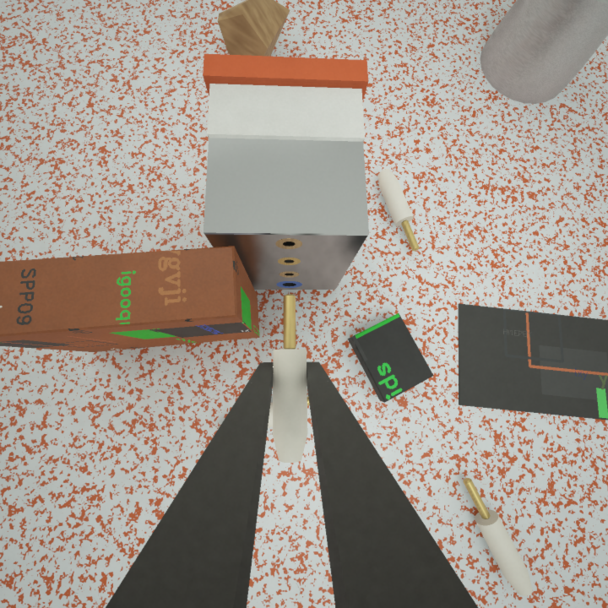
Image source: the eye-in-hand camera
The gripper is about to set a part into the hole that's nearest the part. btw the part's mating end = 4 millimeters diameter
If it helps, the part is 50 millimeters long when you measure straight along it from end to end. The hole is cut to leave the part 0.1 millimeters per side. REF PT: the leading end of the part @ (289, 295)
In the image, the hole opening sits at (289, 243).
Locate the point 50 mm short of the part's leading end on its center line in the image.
(290, 458)
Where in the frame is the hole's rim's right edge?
(295, 243)
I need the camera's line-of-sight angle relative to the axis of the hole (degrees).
66.9°
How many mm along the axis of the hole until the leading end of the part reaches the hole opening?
17.0 mm
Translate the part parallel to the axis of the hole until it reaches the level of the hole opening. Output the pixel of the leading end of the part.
(289, 246)
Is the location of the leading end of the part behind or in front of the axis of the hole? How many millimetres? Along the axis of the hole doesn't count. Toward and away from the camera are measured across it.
behind, 2.6 mm
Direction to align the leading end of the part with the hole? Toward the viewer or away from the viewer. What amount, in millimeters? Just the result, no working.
toward, 2.6 mm
